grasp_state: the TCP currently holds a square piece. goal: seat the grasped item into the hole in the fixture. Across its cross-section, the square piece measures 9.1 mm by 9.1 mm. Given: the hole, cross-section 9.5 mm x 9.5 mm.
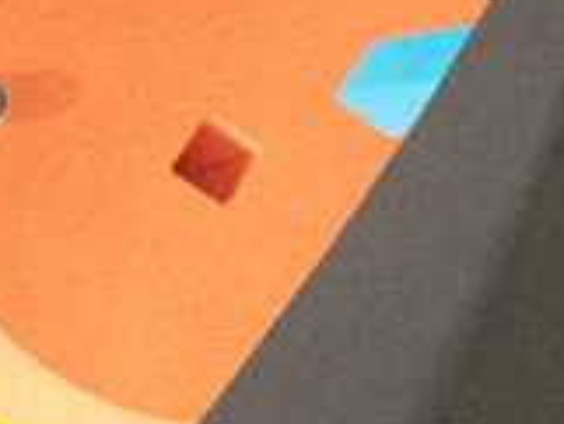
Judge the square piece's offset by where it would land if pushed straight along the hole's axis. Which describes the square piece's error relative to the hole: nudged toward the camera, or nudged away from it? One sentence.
It's nudged away from the camera.
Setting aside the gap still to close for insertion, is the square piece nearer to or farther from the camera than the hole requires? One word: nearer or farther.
farther
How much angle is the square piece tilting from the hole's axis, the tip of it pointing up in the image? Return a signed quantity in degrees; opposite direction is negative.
7
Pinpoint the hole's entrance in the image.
[217, 160]
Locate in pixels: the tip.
[381, 88]
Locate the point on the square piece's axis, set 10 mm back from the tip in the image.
[426, 82]
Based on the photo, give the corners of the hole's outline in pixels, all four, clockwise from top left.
[208, 113], [264, 150], [226, 206], [168, 169]
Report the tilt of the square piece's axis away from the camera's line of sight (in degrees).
30°
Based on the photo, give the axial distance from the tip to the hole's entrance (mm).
43 mm
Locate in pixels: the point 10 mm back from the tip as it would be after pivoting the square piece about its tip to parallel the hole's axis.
[424, 72]
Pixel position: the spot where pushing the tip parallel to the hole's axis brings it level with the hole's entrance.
[227, 146]
